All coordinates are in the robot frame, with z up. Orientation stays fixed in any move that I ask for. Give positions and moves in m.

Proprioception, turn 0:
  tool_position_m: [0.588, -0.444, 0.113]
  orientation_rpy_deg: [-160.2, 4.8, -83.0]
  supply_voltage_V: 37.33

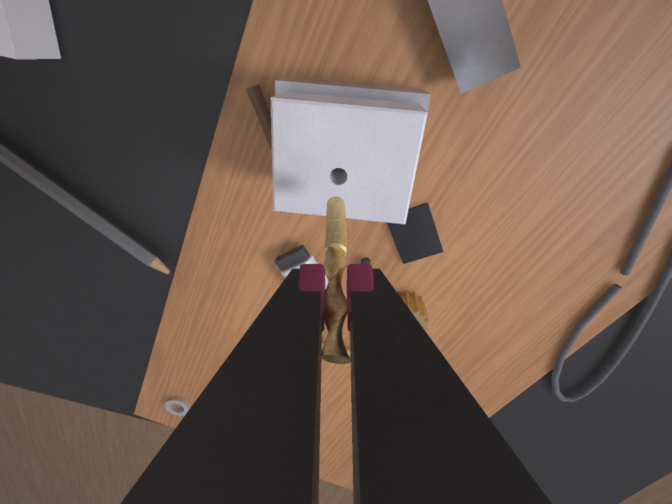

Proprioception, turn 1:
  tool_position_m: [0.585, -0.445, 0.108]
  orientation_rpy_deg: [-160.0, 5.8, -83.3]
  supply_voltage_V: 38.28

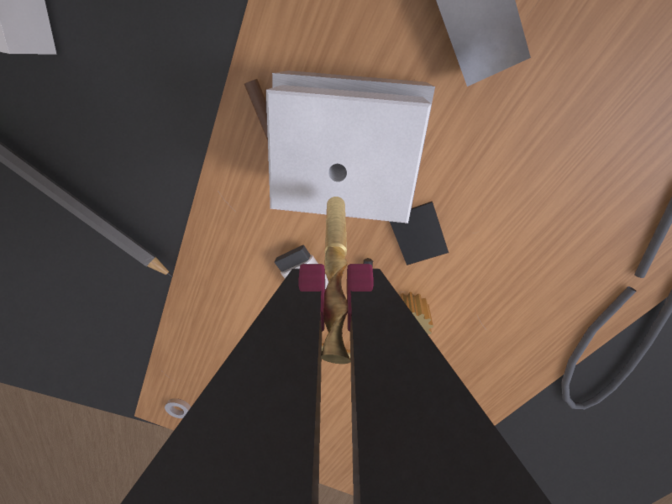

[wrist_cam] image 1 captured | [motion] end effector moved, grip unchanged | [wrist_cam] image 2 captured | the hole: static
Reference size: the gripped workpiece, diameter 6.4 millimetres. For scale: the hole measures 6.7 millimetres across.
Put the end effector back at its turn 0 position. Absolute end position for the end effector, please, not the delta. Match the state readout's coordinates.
[0.588, -0.444, 0.113]
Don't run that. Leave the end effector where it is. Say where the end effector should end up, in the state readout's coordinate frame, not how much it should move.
[0.585, -0.445, 0.108]
